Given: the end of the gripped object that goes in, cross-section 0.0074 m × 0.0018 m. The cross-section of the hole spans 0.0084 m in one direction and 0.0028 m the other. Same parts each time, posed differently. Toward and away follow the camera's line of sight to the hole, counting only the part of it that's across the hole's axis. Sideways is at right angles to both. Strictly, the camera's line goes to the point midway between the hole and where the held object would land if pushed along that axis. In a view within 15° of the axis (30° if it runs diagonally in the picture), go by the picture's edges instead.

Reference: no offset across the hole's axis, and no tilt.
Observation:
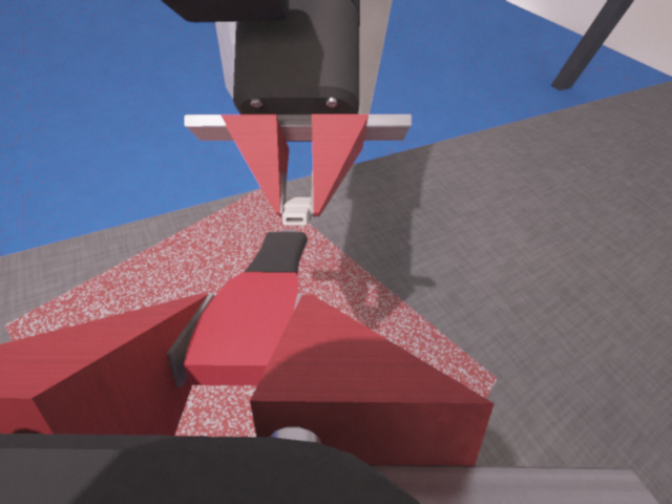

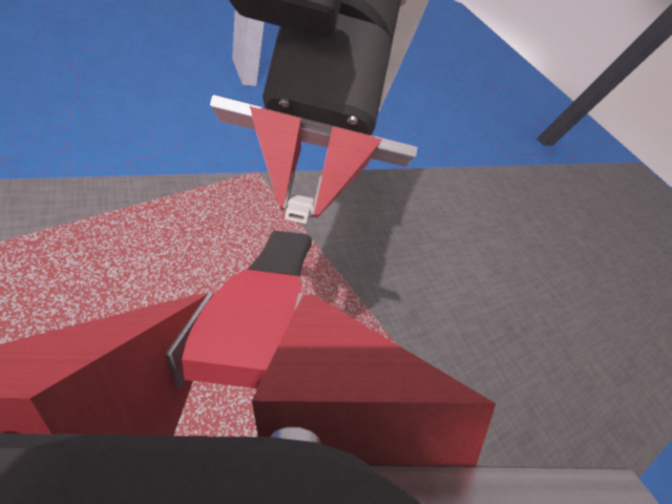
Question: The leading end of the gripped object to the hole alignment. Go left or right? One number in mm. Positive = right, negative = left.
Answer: -2.0
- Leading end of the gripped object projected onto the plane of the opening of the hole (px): (302, 212)
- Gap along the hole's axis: 24.6 mm

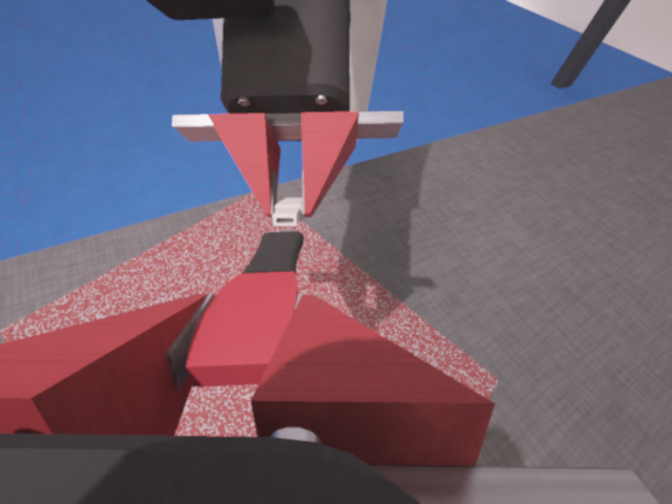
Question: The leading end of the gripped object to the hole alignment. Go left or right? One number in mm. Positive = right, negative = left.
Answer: -2.4
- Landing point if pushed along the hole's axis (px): (289, 222)
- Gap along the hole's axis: 9.0 mm

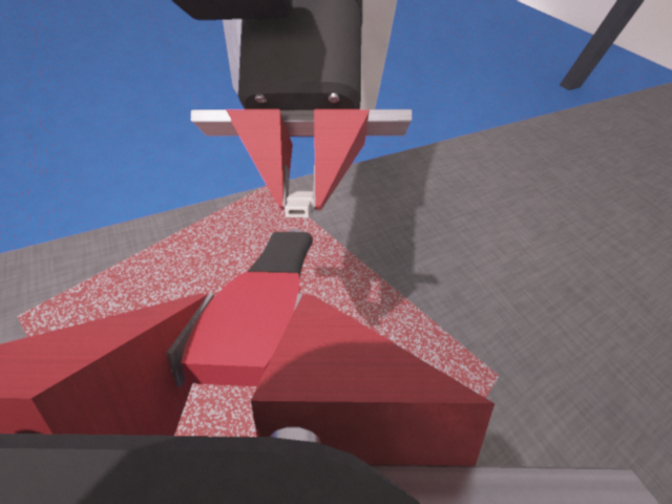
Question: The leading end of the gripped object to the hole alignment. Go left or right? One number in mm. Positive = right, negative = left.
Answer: -3.2
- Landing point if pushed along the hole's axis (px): (302, 216)
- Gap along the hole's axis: 17.5 mm
